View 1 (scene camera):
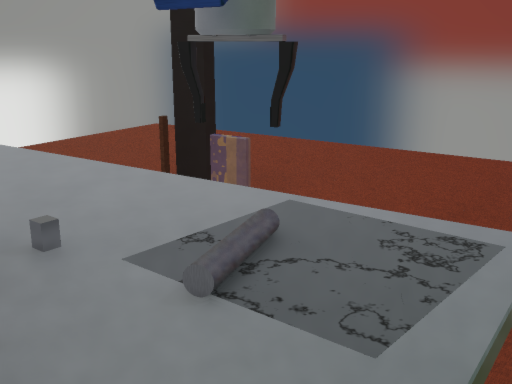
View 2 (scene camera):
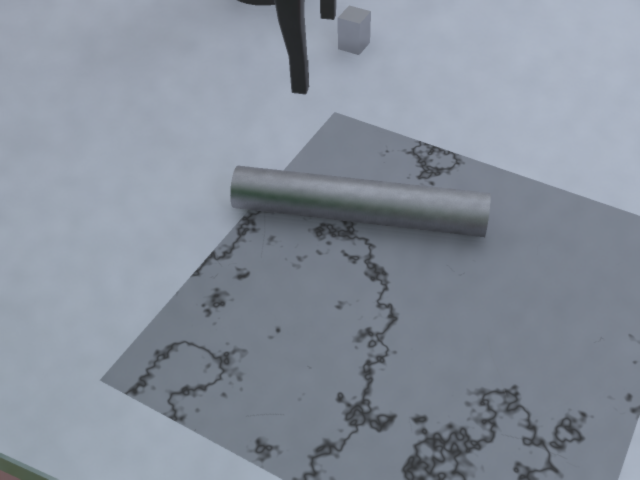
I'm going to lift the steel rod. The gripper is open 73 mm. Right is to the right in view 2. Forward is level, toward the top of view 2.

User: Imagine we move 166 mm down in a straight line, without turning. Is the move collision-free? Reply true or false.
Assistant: false
